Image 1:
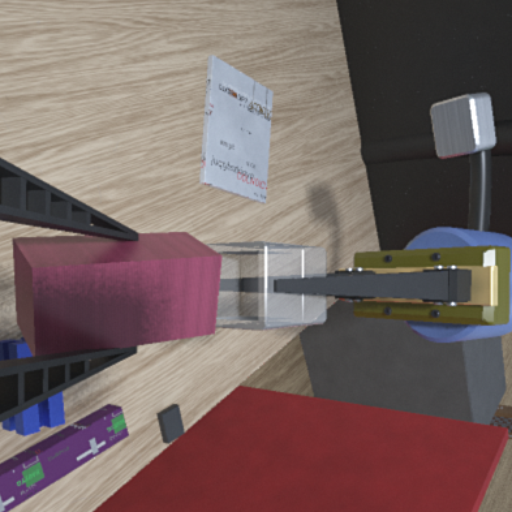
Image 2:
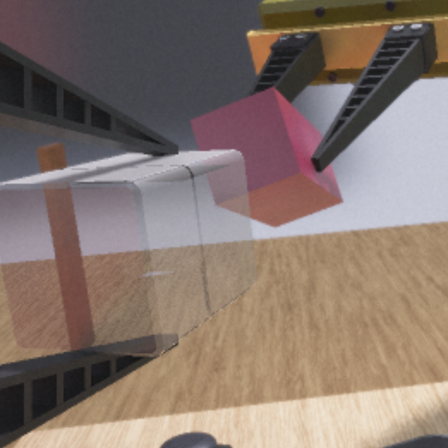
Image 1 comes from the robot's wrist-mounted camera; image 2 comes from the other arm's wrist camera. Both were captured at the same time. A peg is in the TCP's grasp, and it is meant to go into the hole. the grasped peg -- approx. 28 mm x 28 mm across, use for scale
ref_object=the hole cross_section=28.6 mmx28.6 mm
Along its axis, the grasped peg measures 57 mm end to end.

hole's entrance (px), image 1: (231, 285)
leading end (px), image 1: (199, 281)
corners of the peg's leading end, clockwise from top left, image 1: (185, 231), (222, 255), (214, 333), (180, 303)
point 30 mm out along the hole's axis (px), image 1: (178, 285)
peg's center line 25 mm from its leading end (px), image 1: (129, 287)
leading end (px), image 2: (244, 145)
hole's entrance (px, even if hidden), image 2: (188, 220)
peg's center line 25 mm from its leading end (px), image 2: (271, 163)
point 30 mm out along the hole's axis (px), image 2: (238, 198)
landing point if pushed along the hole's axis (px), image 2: (186, 162)
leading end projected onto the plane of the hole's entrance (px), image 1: (260, 281)
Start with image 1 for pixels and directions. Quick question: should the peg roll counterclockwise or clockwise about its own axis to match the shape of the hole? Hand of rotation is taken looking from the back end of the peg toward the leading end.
counterclockwise
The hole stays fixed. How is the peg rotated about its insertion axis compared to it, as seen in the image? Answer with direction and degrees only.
clockwise 19.2 degrees
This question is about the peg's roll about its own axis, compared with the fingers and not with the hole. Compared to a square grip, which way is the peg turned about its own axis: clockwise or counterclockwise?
clockwise
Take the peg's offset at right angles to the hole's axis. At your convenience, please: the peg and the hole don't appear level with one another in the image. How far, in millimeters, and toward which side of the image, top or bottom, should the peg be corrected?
Toward the bottom, 1.7 mm
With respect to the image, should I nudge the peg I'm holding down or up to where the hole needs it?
down
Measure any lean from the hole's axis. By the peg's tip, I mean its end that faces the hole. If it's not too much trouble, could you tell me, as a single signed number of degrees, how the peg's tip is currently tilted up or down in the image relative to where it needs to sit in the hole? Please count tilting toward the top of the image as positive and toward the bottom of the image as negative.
+4.9°
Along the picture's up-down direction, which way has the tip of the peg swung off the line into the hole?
Upward
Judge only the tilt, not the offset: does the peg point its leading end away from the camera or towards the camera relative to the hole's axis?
towards
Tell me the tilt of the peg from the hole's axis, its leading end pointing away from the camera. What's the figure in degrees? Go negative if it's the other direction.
-20.2
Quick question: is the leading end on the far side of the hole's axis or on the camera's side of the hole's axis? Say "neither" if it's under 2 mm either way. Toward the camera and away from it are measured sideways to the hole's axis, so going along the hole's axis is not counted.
camera's side
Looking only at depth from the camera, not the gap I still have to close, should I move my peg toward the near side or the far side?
Toward the far side.
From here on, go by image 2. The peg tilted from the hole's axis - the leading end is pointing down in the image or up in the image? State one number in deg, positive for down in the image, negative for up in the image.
-17.7
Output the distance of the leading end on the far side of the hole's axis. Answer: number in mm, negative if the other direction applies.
-6.0
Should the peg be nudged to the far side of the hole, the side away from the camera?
Yes
